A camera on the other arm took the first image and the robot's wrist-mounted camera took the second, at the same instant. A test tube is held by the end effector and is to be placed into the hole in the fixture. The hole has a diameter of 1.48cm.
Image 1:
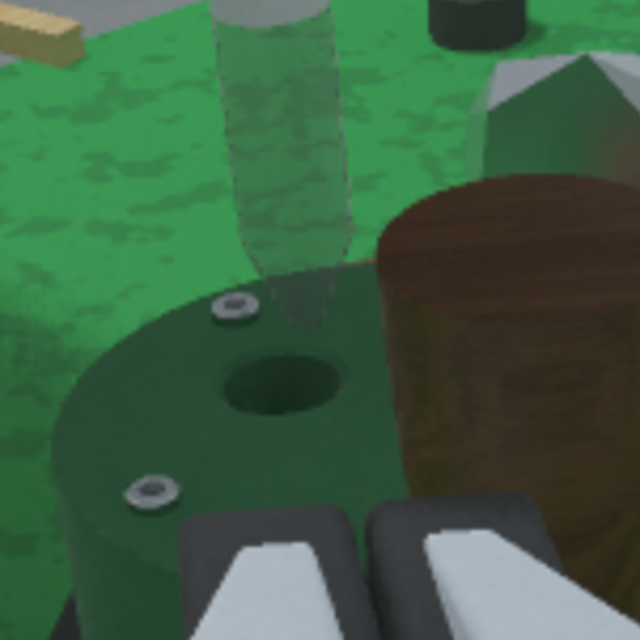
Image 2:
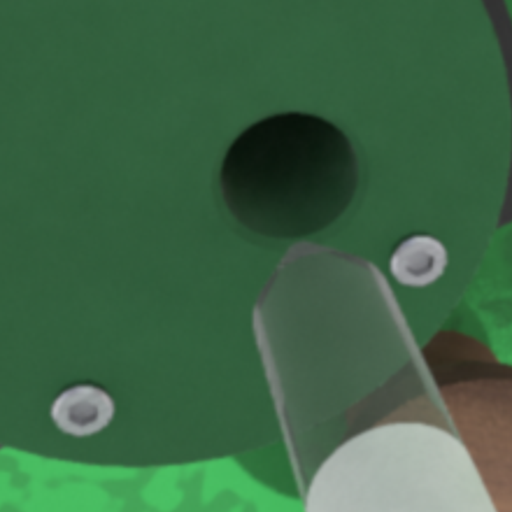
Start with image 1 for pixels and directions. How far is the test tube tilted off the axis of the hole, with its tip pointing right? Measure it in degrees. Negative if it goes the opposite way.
0.7
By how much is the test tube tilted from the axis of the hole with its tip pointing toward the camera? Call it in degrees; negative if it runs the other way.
1.6
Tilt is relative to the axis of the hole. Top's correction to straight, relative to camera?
1.6° toward the camera.
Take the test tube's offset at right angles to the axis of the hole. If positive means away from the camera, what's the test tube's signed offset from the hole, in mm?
+6.2 mm
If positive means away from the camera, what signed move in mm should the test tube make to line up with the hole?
-6.2 mm
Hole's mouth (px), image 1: (281, 378)
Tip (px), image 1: (307, 325)
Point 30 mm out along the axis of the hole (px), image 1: (257, 157)
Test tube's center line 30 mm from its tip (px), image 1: (281, 101)
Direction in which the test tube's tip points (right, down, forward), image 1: [0.08, 0.84, 0.54]
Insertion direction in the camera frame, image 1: [0.06, 0.83, 0.56]
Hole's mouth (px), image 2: (291, 180)
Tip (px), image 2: (302, 255)
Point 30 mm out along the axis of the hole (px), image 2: (339, 318)
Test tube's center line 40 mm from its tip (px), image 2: (386, 480)
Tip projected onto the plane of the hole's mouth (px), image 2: (297, 241)
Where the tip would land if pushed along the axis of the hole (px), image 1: (309, 350)
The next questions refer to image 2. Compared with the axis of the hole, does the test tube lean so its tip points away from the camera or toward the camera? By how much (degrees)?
Toward, 1.2°
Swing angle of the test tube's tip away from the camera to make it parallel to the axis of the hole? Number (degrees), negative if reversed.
1.2
